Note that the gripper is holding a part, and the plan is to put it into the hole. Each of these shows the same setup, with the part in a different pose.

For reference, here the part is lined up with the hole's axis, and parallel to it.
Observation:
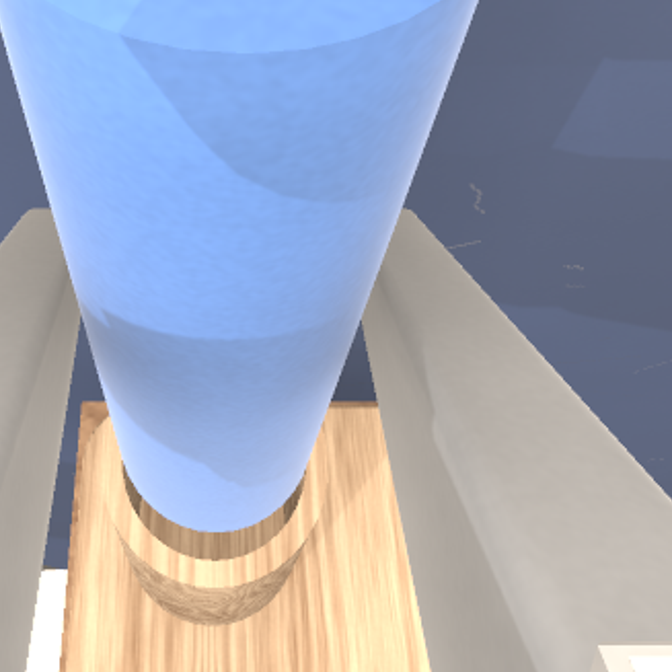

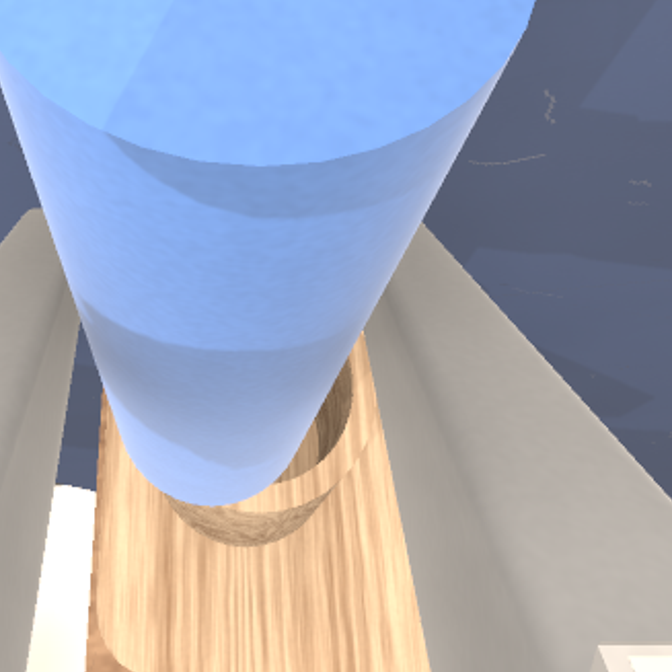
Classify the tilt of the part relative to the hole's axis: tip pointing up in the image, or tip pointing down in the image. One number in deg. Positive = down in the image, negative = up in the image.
0.0

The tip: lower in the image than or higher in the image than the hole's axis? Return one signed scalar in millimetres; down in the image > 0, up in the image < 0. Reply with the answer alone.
4
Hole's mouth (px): (256, 378)
